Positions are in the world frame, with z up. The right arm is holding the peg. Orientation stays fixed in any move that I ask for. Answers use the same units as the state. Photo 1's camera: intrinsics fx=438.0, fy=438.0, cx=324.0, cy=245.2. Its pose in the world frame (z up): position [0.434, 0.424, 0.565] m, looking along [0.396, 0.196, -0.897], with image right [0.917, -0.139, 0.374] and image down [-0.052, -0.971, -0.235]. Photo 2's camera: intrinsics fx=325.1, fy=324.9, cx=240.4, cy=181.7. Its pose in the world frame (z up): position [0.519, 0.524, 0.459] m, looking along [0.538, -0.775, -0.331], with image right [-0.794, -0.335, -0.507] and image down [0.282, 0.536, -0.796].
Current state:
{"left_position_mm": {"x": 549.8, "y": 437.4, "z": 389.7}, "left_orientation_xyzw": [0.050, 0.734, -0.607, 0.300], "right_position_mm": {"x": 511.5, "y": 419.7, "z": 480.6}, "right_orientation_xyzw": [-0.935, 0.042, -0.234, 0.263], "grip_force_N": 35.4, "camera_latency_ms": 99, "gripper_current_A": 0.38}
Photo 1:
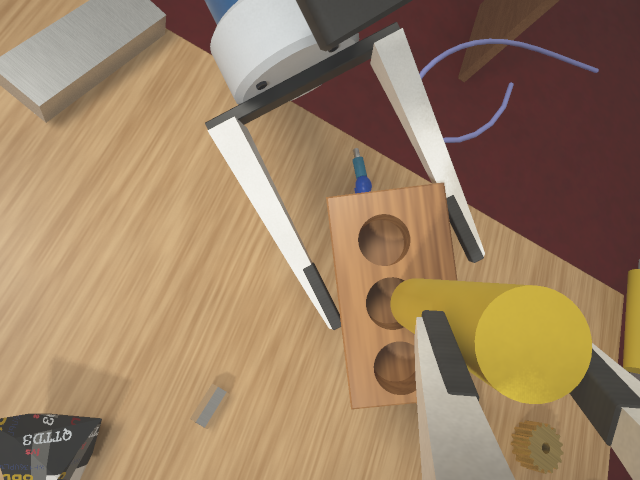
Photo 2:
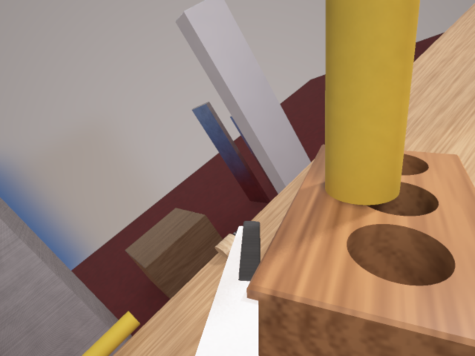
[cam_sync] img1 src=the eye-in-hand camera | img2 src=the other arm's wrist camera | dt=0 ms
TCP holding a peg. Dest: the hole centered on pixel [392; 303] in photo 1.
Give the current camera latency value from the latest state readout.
99 ms

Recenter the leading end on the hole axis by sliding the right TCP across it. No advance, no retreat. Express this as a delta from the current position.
{"x": -9.2, "y": 1.6, "z": -4.4}
